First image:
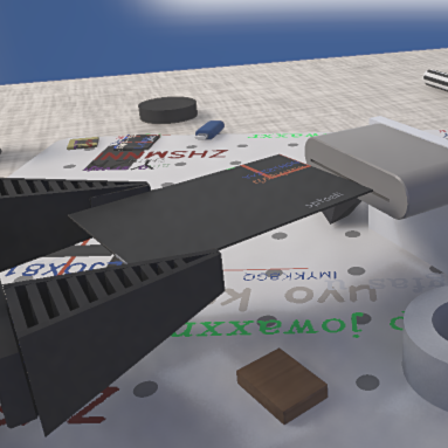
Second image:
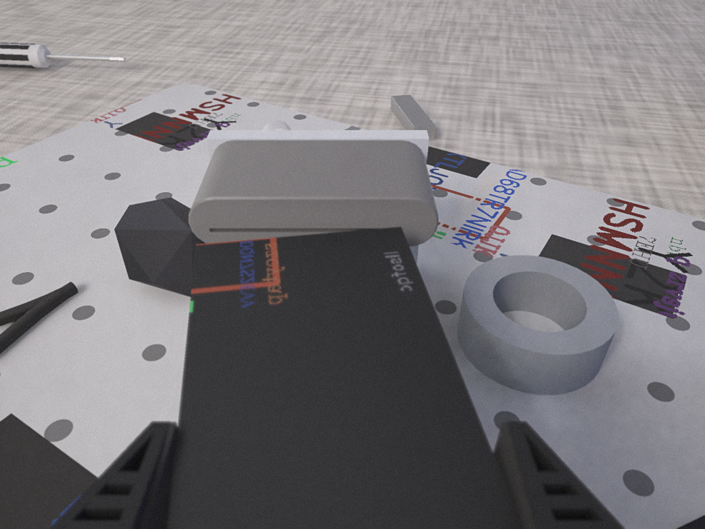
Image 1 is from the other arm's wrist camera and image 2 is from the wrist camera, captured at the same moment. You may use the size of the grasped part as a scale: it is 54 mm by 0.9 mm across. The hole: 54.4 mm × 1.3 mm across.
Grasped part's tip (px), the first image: (322, 171)
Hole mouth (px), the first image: (346, 178)
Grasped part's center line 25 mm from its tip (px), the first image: (269, 188)
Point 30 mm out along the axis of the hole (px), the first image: (279, 195)
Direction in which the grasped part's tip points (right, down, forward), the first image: [0.73, -0.28, 0.62]
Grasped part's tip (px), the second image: (300, 236)
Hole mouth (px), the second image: (305, 230)
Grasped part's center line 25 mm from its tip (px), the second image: (310, 298)
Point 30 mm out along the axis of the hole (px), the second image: (298, 300)
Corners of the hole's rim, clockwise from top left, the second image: (212, 228), (397, 228), (397, 232), (213, 232)
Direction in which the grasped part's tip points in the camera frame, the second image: [-0.15, -0.61, 0.78]
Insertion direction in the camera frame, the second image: [0.00, -0.61, 0.79]
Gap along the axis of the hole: 11 mm
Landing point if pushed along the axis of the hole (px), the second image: (303, 214)
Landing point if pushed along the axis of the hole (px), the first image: (346, 165)
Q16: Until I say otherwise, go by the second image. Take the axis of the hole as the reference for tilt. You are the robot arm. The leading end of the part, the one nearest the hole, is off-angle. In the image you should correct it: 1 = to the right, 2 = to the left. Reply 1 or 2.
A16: 1
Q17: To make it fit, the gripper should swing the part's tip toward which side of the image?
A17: Right
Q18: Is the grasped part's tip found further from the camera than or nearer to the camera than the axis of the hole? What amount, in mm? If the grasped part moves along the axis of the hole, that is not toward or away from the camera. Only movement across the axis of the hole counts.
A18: 5 mm nearer
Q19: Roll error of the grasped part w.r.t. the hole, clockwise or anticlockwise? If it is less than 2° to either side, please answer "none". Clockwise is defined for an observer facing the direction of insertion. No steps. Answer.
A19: none
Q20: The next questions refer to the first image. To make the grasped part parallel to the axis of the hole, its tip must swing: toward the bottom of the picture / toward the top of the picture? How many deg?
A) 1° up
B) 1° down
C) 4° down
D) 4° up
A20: C
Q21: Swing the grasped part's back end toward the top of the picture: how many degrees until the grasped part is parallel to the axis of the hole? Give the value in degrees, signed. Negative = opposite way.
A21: 4
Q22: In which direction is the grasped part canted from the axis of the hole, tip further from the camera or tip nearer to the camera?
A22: Further
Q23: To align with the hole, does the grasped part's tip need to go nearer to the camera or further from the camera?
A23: Further
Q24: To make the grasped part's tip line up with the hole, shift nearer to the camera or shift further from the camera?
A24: Further
